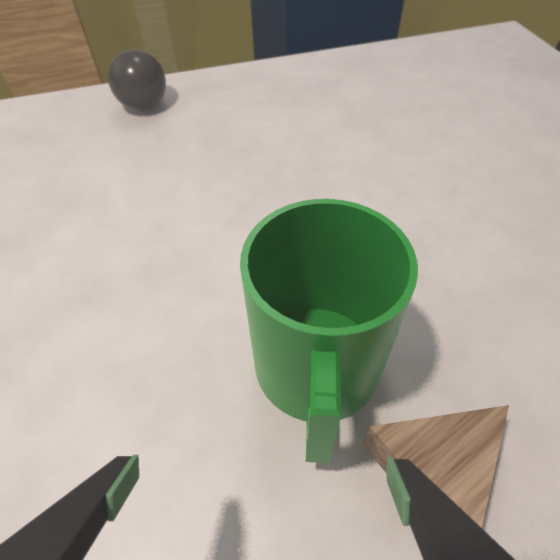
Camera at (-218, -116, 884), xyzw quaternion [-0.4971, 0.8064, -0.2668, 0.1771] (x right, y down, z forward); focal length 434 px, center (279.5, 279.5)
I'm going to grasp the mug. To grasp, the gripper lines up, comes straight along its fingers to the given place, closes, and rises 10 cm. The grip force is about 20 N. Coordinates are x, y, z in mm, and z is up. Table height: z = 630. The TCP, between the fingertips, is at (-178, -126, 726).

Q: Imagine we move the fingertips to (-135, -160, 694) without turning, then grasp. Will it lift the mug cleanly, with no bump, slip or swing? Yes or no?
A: Yes

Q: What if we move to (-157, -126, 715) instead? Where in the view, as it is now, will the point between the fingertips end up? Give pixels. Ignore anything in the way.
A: (241, 423)

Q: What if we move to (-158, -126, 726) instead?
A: (239, 415)

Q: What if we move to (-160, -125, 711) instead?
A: (243, 436)

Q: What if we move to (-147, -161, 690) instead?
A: (307, 388)

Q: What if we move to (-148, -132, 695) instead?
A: (251, 414)

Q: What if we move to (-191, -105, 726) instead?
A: (220, 535)

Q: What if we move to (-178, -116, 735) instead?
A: (234, 472)

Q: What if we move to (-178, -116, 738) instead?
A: (234, 470)
